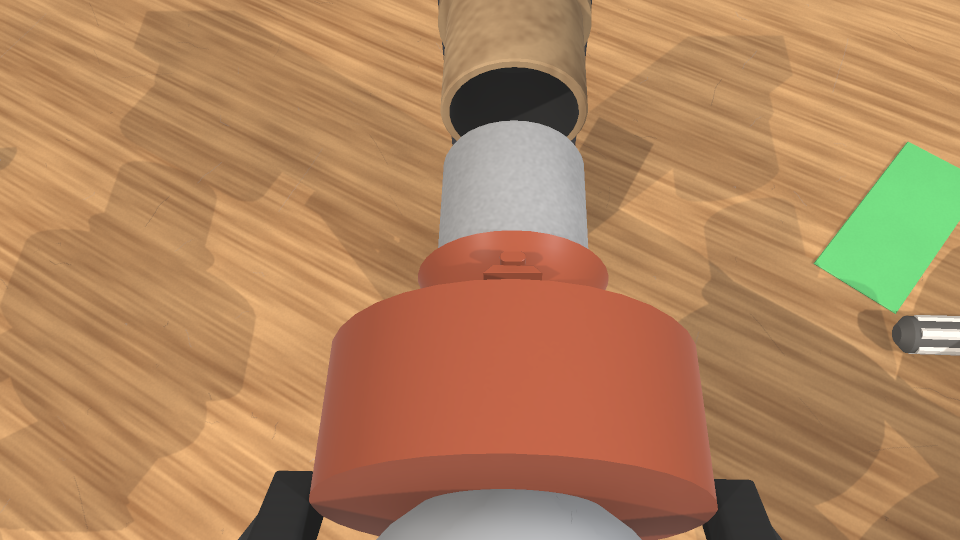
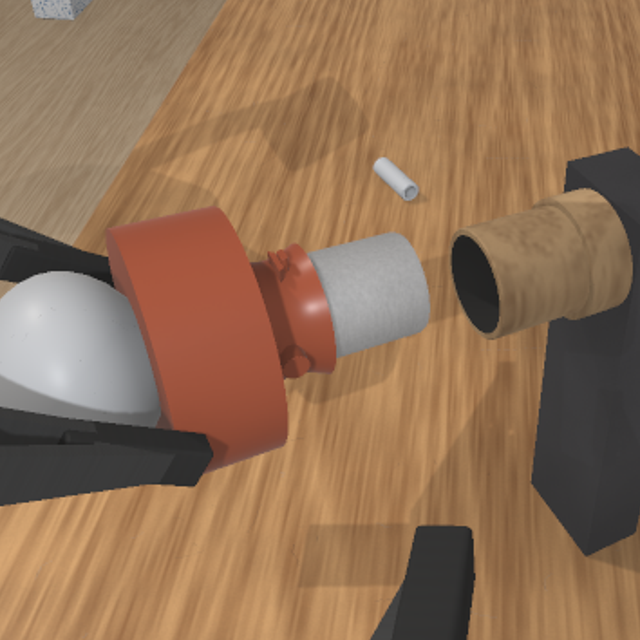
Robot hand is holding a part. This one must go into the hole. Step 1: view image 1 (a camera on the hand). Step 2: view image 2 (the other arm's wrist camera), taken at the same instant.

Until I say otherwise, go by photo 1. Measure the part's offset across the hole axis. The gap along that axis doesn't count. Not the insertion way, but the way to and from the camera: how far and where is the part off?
7.4 mm too close to the camera
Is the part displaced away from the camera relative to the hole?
No
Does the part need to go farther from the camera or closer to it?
Farther from the camera, by 7.4 mm.
